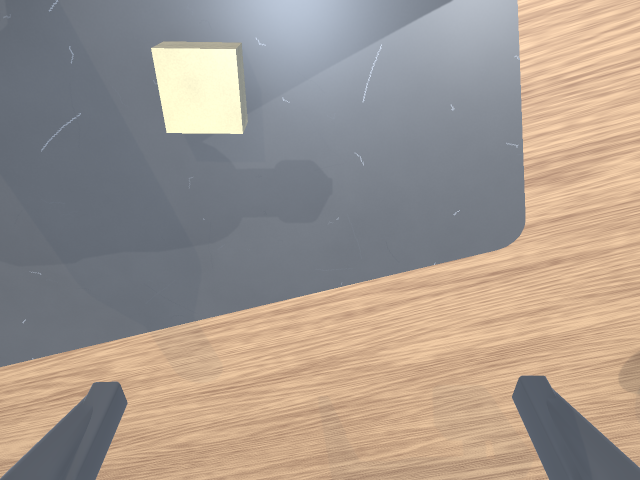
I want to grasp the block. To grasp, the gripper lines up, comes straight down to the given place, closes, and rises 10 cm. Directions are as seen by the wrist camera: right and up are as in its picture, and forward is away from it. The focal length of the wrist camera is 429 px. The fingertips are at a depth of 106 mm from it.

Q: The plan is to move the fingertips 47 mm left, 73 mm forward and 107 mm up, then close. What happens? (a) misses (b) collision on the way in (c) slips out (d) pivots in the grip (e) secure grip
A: e
